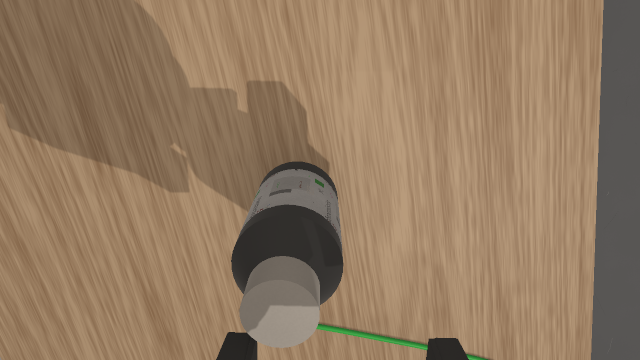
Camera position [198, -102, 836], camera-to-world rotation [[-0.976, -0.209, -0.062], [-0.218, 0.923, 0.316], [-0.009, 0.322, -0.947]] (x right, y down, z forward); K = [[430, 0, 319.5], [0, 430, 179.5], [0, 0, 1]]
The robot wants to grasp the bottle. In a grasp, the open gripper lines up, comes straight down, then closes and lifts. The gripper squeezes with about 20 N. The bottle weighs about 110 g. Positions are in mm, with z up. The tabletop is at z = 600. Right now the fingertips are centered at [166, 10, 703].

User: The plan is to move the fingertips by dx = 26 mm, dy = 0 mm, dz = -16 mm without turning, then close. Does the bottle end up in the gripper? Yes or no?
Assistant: No

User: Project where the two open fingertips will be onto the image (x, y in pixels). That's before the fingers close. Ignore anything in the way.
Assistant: [202, 315] and [357, 319]
